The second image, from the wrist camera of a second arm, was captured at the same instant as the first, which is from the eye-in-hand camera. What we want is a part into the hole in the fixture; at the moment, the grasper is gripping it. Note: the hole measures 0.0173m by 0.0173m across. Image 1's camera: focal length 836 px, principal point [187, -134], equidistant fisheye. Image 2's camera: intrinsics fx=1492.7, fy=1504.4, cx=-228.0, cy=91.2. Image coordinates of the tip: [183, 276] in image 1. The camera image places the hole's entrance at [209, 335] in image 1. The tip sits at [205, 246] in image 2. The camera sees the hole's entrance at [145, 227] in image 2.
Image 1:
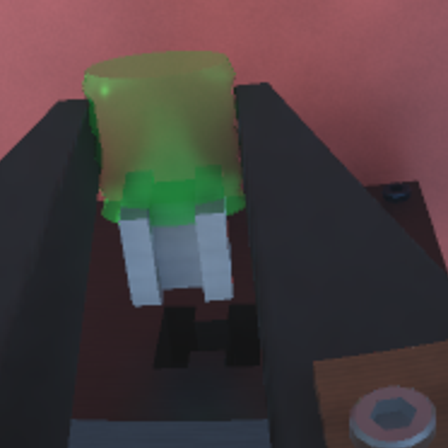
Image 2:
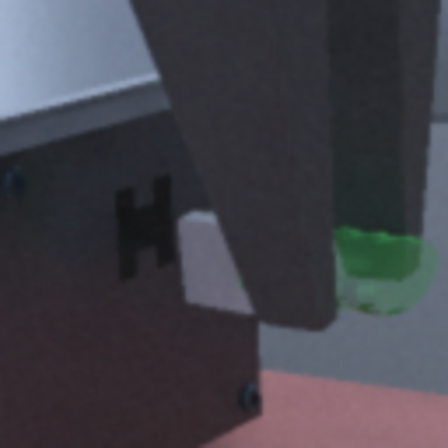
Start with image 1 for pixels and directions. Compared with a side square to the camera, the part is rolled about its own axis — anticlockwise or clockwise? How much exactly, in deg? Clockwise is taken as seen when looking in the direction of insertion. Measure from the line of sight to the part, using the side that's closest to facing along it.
clockwise, 5°

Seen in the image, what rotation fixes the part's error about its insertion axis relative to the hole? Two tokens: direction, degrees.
clockwise 5

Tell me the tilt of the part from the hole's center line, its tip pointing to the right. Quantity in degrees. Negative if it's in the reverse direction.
0

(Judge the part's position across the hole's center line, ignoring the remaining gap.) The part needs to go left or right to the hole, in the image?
Right

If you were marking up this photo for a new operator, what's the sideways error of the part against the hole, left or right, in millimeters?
Left, 3 mm

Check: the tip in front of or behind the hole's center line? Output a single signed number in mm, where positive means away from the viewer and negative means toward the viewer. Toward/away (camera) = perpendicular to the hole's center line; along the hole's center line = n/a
+4

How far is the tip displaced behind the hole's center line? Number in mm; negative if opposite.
+4
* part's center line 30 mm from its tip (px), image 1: [163, 117]
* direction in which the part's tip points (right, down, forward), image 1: [0.10, 0.99, 0.13]
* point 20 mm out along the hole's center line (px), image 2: [238, 241]
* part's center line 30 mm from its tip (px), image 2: [357, 270]
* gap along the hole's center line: 11 mm
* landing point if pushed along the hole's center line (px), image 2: [157, 239]
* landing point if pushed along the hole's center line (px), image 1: [190, 324]
